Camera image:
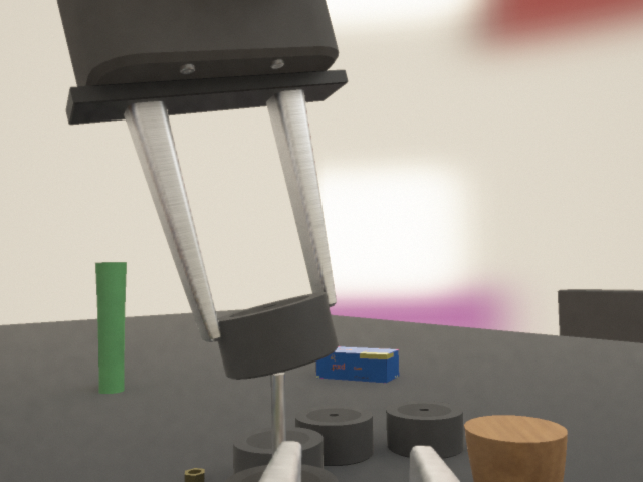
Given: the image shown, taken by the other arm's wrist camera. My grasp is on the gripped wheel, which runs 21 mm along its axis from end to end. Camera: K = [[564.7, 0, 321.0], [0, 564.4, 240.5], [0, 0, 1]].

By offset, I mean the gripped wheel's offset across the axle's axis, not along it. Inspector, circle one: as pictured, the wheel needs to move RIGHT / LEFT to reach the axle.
Left
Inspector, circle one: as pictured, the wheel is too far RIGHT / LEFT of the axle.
Right
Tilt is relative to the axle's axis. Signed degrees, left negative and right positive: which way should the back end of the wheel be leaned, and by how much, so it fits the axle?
+13°
